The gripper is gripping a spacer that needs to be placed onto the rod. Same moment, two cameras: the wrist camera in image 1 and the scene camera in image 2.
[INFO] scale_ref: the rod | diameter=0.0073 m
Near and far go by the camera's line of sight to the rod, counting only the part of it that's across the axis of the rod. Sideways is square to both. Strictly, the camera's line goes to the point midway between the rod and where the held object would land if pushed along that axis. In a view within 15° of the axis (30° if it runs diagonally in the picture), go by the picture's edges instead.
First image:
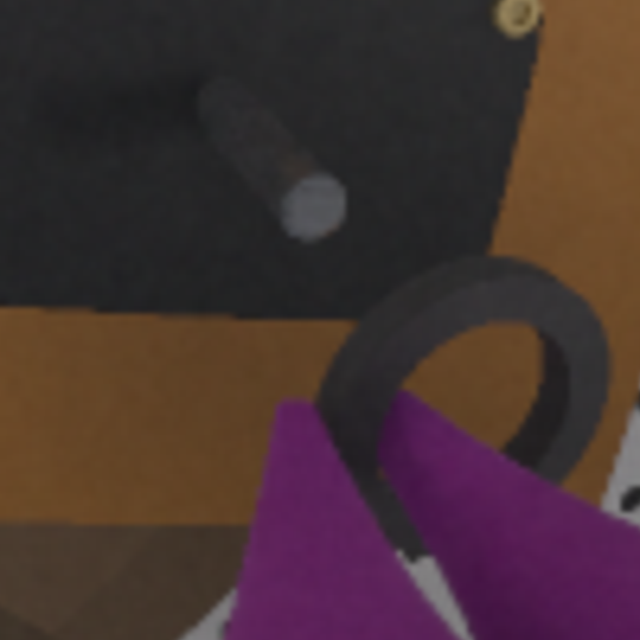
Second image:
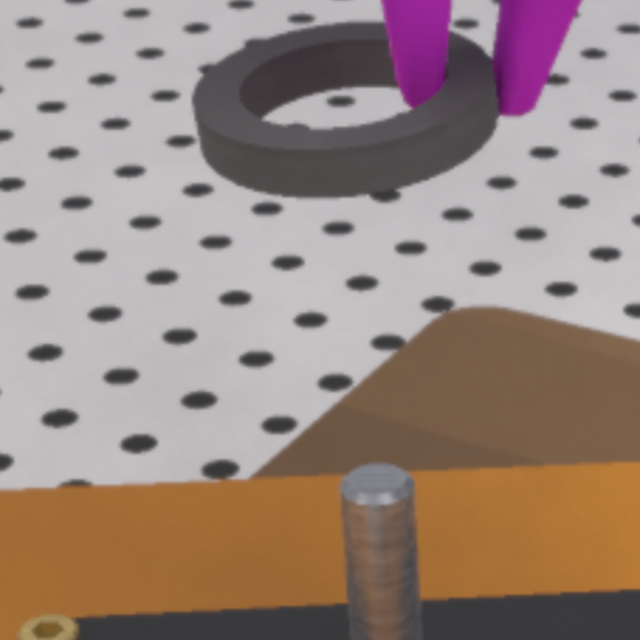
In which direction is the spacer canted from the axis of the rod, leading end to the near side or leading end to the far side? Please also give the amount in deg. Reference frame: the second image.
1° to the far side
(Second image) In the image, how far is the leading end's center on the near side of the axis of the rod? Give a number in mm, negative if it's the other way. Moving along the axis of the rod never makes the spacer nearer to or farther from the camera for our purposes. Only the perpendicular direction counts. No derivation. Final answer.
-3.1
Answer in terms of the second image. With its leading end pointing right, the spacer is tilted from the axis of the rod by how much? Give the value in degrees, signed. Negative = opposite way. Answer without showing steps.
+5
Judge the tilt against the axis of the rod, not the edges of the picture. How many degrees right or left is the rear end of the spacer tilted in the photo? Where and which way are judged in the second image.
5° left.
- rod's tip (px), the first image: (316, 210)
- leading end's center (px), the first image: (450, 395)
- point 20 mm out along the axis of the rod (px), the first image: (388, 290)
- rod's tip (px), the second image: (376, 478)
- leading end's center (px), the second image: (350, 131)
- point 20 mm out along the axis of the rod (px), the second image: (365, 297)
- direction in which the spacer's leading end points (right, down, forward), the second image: [0.05, 0.80, 0.60]
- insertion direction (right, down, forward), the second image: [-0.03, 0.82, 0.58]
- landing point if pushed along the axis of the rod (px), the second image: (371, 462)
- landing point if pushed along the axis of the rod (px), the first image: (314, 237)
